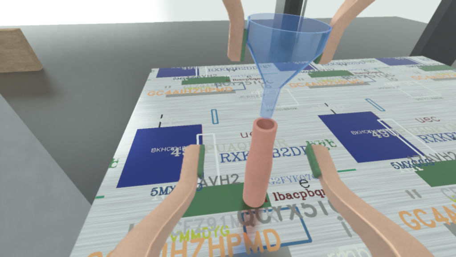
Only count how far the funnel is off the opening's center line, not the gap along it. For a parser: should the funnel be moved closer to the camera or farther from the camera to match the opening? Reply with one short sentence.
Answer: It should be moved closer to the camera.
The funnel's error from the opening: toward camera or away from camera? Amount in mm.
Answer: Away from camera, 2 mm.
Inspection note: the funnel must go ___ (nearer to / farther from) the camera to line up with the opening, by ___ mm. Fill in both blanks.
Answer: Nearer to, 2 mm
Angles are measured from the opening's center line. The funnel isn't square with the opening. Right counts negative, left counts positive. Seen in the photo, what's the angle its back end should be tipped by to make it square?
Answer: 4°
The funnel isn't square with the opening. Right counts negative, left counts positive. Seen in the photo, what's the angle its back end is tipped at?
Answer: -4°
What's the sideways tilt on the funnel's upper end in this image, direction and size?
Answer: Right, 4°
